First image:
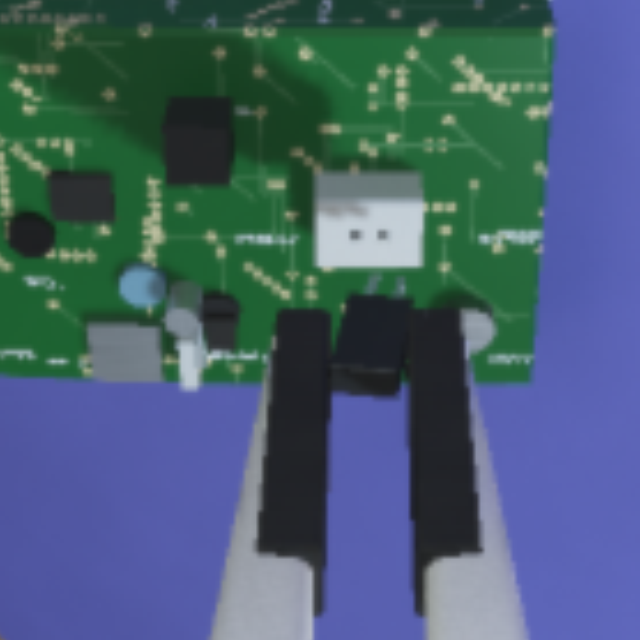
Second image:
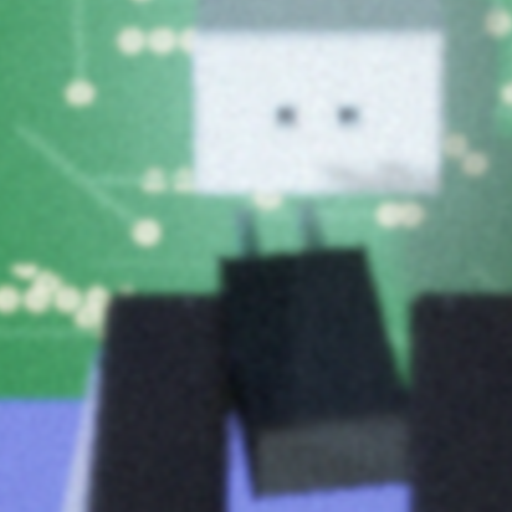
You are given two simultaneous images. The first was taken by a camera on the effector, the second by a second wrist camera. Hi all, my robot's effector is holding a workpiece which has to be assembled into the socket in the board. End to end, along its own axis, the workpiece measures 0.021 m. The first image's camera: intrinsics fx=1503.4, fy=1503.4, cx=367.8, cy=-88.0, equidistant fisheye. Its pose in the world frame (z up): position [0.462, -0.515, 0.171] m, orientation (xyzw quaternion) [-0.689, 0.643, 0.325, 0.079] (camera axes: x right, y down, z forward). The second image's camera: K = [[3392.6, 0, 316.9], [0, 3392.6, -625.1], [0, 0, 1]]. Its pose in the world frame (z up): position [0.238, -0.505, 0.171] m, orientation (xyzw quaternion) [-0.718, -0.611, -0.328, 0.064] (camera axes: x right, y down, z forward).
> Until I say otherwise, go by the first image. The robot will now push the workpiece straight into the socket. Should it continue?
Not yet. Swing the workpiece's tail end 9° right, pivoting on its tip. Move the workpiece 2.5 mm left. Then slide it straight in.

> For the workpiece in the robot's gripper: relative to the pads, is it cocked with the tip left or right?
right

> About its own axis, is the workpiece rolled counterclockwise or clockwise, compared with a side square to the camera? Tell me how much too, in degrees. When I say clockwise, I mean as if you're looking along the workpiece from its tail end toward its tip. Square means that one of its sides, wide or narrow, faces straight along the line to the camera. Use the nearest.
Unclear from this view: somewhere between 1° clockwise and 38° counterclockwise. A closer look or another angle would help.
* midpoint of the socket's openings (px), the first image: [368, 236]
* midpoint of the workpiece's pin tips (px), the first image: [388, 277]
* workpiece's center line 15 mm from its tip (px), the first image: [371, 351]
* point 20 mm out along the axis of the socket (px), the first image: [368, 328]
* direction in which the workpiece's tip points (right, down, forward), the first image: [0.15, -0.38, 0.91]
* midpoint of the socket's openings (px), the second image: [319, 117]
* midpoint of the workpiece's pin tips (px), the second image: [274, 211]
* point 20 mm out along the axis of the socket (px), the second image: [319, 337]
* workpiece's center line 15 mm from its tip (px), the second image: [314, 382]
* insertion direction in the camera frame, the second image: [0.00, -0.37, 0.93]
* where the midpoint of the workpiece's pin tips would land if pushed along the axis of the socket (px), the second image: [275, 115]
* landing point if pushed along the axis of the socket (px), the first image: [387, 237]
